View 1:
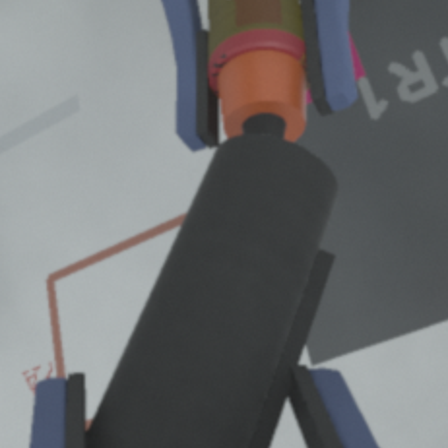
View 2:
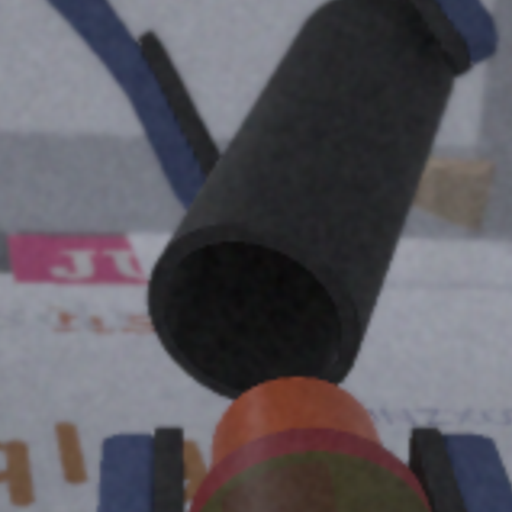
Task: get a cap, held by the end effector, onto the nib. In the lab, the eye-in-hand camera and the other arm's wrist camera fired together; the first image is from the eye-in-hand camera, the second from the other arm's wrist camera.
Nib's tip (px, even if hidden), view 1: [266, 159]
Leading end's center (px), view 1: [275, 175]
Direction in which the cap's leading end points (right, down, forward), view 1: [0.41, -0.77, 0.49]
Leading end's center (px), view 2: [250, 320]
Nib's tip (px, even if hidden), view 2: [287, 404]
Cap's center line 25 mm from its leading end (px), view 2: [314, 188]
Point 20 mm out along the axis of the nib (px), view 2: [271, 302]
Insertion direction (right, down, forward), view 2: [0.00, 0.36, -0.93]
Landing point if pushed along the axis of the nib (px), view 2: [255, 359]
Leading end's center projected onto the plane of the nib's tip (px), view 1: [272, 140]
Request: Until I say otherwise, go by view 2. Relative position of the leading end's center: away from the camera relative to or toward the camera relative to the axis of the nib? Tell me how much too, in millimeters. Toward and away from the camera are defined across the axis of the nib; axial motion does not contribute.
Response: 5.1 mm toward
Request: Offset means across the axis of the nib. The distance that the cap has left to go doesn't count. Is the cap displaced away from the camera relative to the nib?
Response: No
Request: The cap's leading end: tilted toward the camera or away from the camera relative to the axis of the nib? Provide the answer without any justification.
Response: Away
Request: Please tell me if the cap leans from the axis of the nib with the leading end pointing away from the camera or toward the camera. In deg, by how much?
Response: 6° away
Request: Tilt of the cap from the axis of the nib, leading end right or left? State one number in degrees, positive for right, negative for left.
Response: -20
